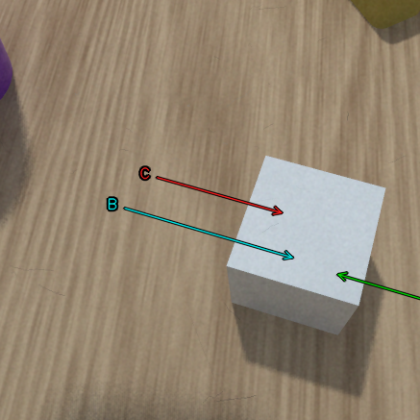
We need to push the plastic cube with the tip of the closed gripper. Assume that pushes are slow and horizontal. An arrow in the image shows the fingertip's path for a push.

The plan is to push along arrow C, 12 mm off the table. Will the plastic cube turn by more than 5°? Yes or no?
Yes
